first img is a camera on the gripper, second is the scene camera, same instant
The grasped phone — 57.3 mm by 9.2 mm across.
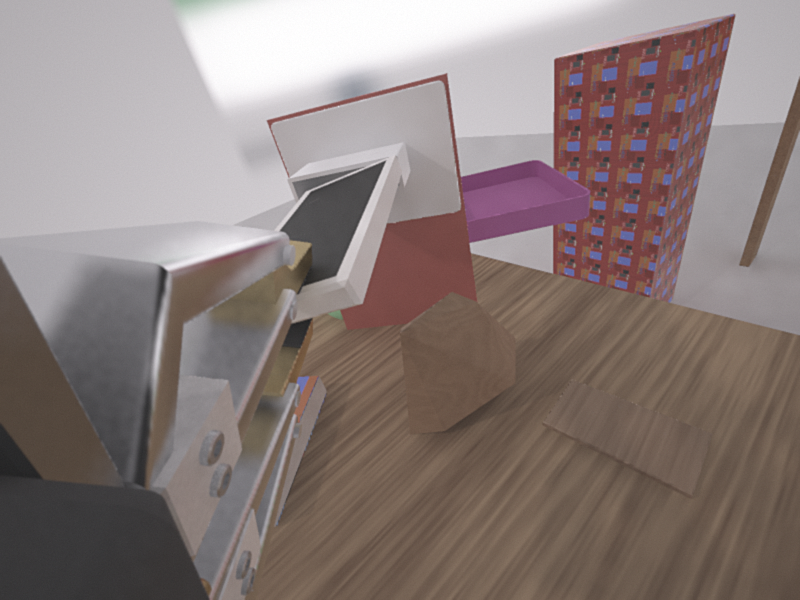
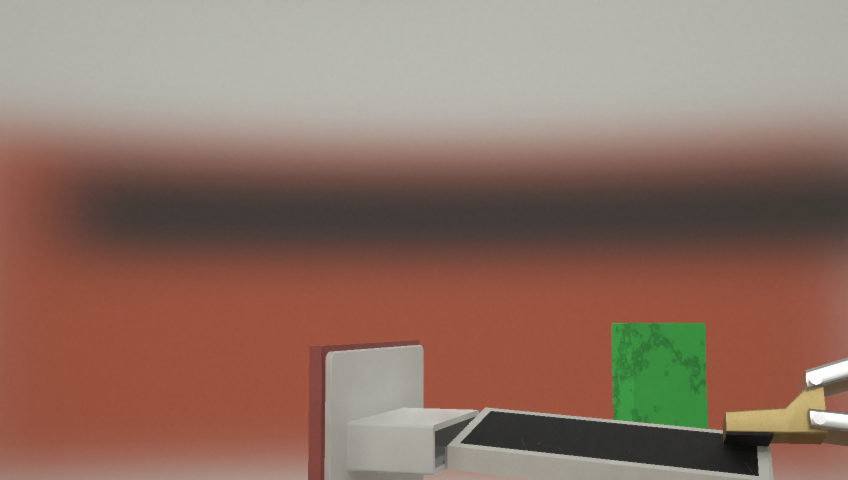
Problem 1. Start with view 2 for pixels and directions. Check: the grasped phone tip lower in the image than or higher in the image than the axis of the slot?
higher
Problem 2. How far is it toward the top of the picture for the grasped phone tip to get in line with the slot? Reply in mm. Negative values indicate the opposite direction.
-1.7
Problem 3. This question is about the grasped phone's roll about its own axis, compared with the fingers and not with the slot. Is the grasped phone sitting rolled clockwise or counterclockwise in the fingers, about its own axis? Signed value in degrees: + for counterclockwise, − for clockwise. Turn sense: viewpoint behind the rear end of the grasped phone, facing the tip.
30
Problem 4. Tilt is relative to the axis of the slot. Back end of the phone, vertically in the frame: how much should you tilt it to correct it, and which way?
4°, up
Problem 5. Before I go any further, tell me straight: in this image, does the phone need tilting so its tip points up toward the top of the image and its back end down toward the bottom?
No
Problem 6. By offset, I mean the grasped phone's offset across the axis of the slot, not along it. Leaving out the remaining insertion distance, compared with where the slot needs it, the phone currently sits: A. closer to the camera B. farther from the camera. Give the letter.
B
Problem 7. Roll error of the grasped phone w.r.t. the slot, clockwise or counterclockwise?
counterclockwise
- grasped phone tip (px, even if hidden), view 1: (353, 180)
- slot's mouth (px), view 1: (345, 183)
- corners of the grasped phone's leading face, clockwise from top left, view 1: (310, 192), (394, 157), (399, 168), (315, 202)
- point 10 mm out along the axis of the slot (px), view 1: (340, 189)
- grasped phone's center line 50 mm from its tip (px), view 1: (330, 219)
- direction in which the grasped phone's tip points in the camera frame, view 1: [0.10, -0.61, 0.78]
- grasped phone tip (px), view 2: (464, 435)
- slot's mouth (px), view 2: (458, 439)
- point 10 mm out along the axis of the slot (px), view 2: (481, 440)
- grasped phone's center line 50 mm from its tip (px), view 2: (585, 448)
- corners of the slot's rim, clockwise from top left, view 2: (435, 431), (477, 415), (477, 447), (435, 468)
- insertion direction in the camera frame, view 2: [-0.95, 0.03, 0.31]
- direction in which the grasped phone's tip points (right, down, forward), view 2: [-0.95, -0.04, 0.31]
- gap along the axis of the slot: 1.1 mm
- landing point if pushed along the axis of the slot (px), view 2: (461, 435)
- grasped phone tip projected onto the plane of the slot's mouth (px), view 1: (353, 180)
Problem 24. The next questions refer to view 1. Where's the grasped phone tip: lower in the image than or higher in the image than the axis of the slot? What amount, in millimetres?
higher, 2.3 mm
